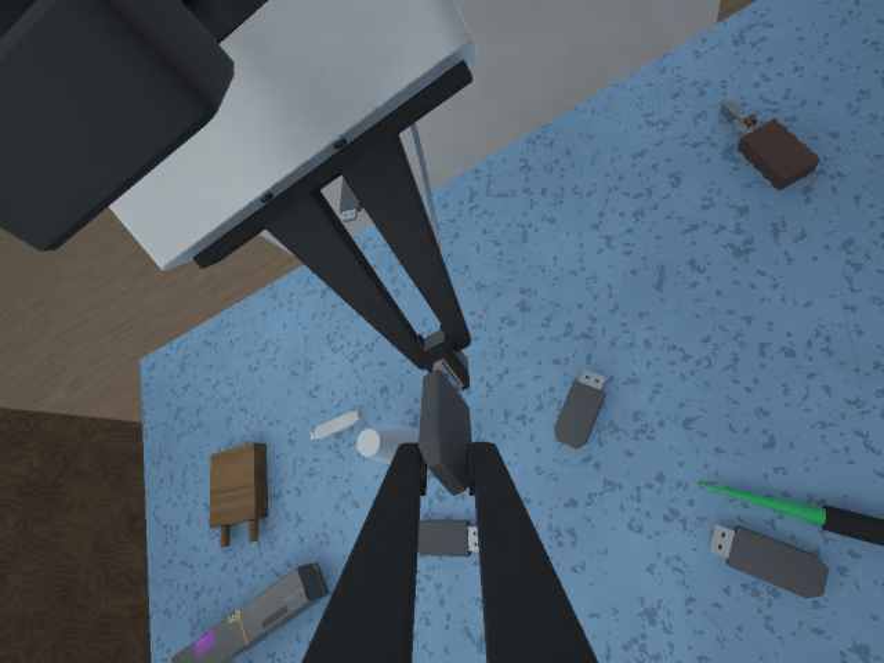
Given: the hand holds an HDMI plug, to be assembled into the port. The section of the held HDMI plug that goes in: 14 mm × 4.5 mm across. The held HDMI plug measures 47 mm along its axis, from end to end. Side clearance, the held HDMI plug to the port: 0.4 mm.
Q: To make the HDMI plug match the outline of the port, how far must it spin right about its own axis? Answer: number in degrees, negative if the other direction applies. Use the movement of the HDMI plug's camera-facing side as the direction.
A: 0
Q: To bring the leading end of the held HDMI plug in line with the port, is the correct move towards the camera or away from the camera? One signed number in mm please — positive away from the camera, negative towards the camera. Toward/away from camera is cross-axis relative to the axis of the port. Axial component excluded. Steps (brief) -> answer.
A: Tip at (446, 377), port at (446, 376)
Gap along the axis ≈ 23.8 mm
Pushed straight in, it lands at (446, 344)
Its miss has a component of 31.9 px towards the camera
Scale that way ≈ 2.05 px/mm
Offset = 31.9 / 2.05 = 15.6 mm
=> 15.6
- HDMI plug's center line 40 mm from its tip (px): (447, 459)
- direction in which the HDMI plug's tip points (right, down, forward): [0.00, -0.49, 0.87]
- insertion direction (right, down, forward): [0.00, -0.48, 0.88]
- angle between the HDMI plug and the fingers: 0 degrees
